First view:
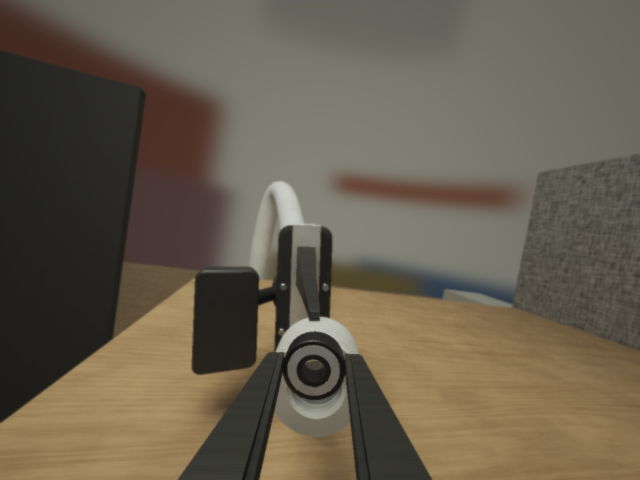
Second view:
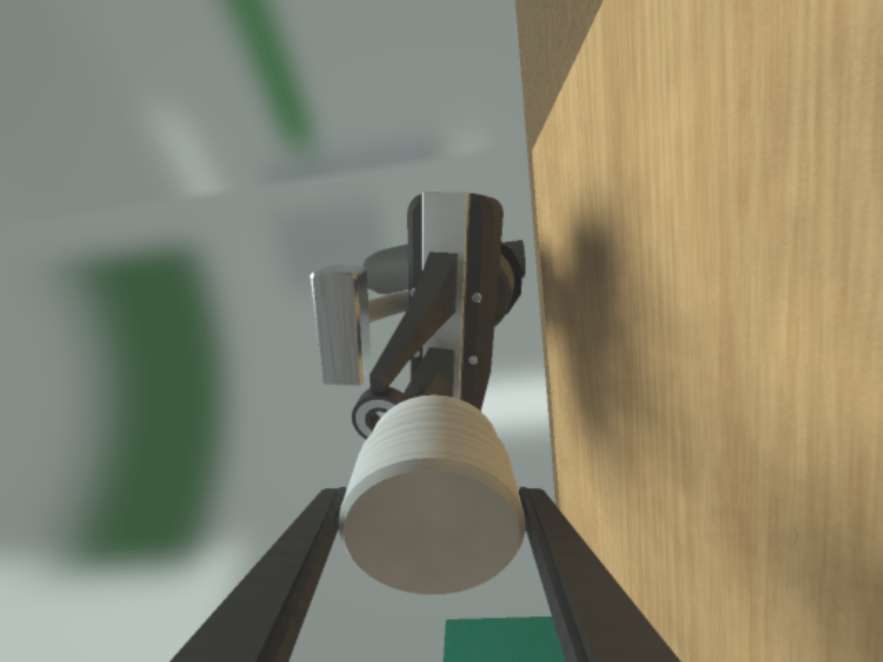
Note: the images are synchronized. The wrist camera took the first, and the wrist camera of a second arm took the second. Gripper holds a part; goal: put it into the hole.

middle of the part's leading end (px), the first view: [314, 359]
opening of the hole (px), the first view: [316, 389]
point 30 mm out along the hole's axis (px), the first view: [312, 472]
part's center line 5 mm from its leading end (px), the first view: [313, 369]
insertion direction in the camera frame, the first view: [0.01, 0.01, 1.00]
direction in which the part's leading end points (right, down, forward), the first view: [0.04, -0.08, 1.00]
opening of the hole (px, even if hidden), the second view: [434, 450]
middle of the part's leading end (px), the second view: [380, 421]
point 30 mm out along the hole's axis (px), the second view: [436, 389]
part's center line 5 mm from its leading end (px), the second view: [385, 410]
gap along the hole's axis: 12 mm
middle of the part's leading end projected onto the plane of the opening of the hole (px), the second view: [372, 448]
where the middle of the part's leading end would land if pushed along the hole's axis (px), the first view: [316, 343]

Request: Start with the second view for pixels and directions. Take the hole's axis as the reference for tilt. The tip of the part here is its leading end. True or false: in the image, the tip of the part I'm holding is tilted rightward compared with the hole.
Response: False
